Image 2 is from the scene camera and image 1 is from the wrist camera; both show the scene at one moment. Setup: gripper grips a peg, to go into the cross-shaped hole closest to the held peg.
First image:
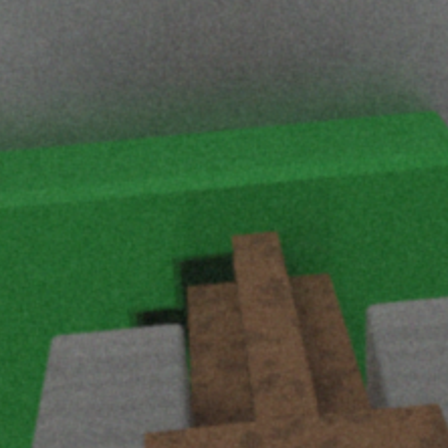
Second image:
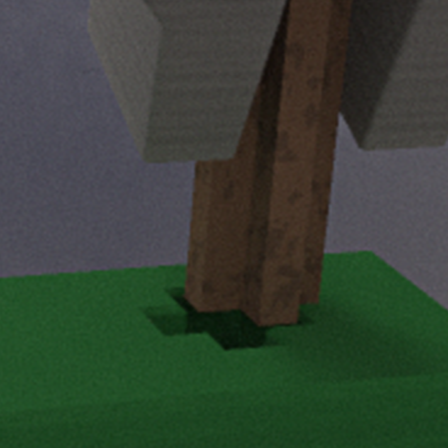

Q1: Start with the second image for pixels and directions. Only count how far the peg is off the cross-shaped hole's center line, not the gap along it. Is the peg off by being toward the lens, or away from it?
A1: Away from the lens, 5 mm.
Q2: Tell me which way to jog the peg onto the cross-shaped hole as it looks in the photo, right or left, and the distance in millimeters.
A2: Left, 2 millimeters
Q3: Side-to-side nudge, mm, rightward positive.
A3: -2 mm
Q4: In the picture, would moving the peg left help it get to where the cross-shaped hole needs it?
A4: Yes
